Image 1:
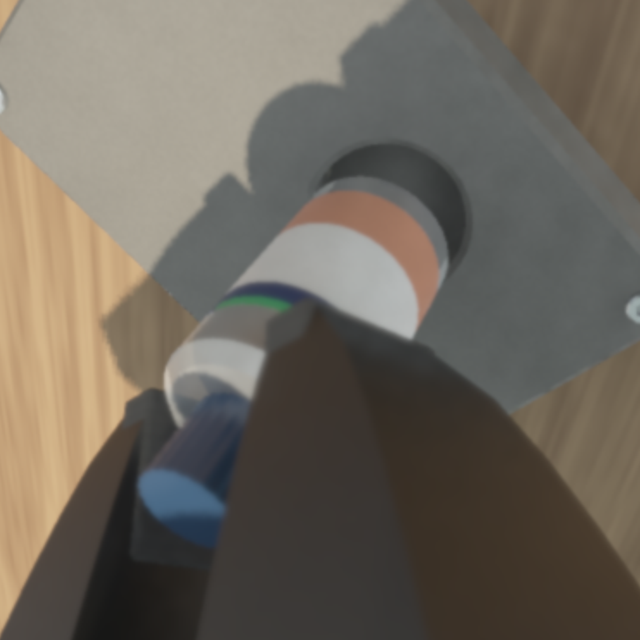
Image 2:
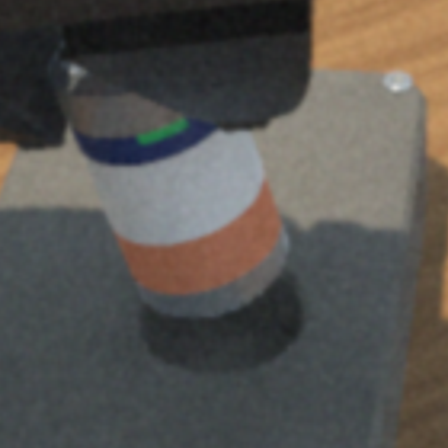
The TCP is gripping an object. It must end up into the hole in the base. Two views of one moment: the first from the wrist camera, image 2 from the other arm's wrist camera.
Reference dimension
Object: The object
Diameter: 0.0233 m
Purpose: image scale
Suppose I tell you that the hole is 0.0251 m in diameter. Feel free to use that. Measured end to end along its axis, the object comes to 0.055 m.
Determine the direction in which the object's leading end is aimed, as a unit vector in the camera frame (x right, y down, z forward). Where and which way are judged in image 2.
[0.24, 0.73, 0.64]
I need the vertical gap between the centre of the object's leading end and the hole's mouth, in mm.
7
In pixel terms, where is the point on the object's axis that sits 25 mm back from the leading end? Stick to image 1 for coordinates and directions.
(307, 338)
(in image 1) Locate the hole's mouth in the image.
(384, 223)
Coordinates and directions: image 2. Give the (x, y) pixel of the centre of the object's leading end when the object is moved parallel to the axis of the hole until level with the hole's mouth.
(220, 311)
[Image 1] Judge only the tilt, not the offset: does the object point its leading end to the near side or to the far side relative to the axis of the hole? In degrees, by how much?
12° to the near side
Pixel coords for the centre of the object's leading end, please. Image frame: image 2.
(217, 274)
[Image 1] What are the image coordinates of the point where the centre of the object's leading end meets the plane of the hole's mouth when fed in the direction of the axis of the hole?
(384, 223)
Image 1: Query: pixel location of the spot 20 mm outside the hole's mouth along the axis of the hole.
(359, 276)
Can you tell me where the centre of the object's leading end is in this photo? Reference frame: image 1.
(376, 241)
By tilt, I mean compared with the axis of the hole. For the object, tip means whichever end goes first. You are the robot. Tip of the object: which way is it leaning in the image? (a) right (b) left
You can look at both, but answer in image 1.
a
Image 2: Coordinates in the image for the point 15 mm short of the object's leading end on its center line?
(186, 196)
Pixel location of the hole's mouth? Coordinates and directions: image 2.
(220, 311)
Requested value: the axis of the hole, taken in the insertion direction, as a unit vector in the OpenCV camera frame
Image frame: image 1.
[0.30, -0.50, 0.81]
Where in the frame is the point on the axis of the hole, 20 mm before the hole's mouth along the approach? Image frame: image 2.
(211, 208)
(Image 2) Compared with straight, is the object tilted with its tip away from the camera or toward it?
It's tilted with its tip toward the camera.
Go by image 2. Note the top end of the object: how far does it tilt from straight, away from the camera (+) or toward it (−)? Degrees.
4°
